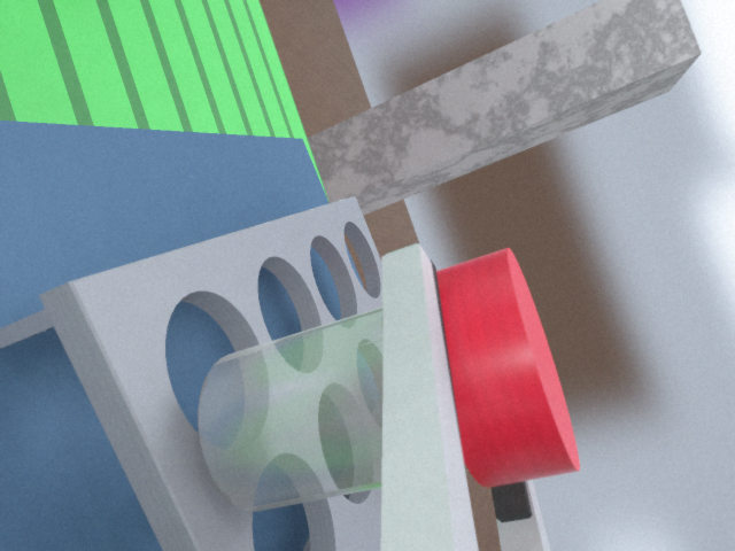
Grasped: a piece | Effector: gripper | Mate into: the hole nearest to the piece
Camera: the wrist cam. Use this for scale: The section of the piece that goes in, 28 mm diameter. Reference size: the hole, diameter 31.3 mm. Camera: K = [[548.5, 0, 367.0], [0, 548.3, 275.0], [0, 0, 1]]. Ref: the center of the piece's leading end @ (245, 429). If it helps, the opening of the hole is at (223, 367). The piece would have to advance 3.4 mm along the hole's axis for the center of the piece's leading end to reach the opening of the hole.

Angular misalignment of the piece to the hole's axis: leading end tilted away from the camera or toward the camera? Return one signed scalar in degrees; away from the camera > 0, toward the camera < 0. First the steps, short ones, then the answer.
If it were straight, the piece would be seen about 56° from end-on
It's seen about 55° from end-on
Its tail end leans 56 - 55 = 1° toward the camera, so its leading end points away from the camera
Answer: 1
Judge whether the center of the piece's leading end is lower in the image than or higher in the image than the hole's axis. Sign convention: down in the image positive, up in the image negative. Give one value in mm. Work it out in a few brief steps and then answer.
Leading end at (245, 429), hole at (223, 367)
Gap along the axis ≈ 3.4 mm
Pushed straight in, it lands at (230, 434)
Its miss has a component of 65.6 px down in the image
Scale that way ≈ 5.37 px/mm
Offset = 65.6 / 5.37 = 12.2 mm
Answer: 12.2
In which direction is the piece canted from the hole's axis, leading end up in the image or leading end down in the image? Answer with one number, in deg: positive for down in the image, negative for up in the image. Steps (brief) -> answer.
Leading end at (245, 429)
50 mm back along its center line: (516, 361)
If it were straight, that would be at (514, 350)
The difference has a component of 10.2 px down in the image
At about 6.65 px/mm, that's 10.2 / 6.65 = 1.5 mm
Its tail end leans asin(1.5 / 50) = 2° that way, so its leading end points up in the image
Answer: -2
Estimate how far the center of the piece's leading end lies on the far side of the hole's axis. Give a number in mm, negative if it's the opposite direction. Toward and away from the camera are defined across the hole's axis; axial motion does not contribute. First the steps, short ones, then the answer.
Leading end at (245, 429), hole at (223, 367)
Gap along the axis ≈ 3.4 mm
Pushed straight in, it lands at (230, 434)
Its miss has a component of 11.0 px toward the camera
Scale that way ≈ 3.17 px/mm
Offset = 11.0 / 3.17 = 3.5 mm
Answer: -3.5
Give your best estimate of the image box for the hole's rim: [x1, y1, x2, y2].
[165, 291, 269, 449]
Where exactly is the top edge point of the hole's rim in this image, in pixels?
(202, 290)
